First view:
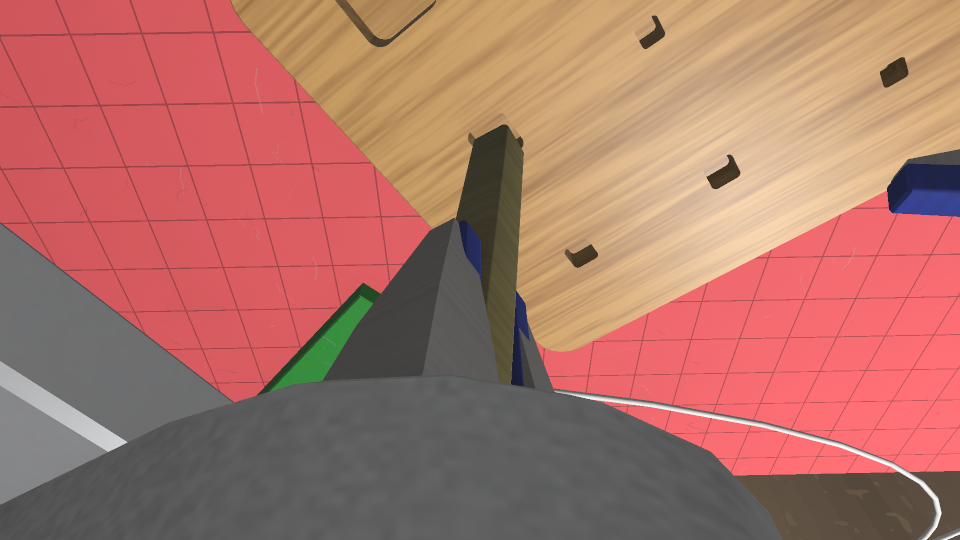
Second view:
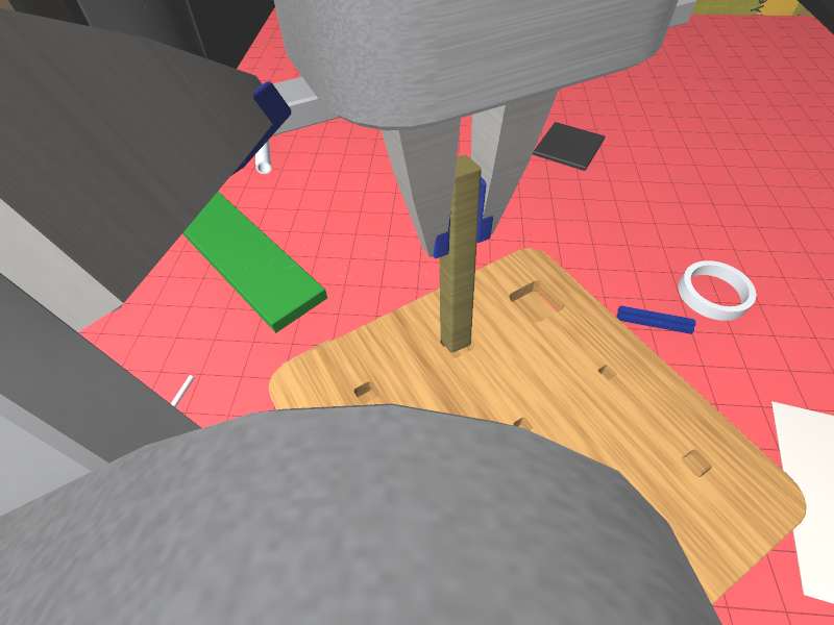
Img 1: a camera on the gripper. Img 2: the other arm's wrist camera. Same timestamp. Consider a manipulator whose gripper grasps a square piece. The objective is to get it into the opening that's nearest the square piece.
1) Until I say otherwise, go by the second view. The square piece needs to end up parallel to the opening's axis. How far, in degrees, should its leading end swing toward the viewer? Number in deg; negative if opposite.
-5.8

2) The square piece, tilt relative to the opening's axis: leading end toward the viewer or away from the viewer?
Toward

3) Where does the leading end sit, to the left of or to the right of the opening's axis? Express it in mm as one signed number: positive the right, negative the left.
-0.8

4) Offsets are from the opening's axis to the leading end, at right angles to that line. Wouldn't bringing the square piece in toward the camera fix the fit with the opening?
No

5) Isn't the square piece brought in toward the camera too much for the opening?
Yes

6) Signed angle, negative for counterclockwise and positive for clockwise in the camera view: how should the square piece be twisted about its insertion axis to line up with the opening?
-5.3°

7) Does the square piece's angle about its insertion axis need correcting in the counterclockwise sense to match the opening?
Yes.
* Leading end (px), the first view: (498, 148)
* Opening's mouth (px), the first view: (495, 140)
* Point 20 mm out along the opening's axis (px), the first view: (499, 174)
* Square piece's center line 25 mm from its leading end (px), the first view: (491, 197)
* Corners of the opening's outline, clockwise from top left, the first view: (464, 136), (501, 109), (526, 144), (490, 169)
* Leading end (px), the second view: (455, 340)
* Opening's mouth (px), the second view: (457, 343)
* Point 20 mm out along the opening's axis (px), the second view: (460, 315)
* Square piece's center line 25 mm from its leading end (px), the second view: (456, 298)
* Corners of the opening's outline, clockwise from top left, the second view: (438, 340), (460, 328), (476, 347), (453, 359)
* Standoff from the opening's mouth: 3.1 mm
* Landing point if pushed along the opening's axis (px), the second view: (455, 344)
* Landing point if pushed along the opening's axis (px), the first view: (498, 143)
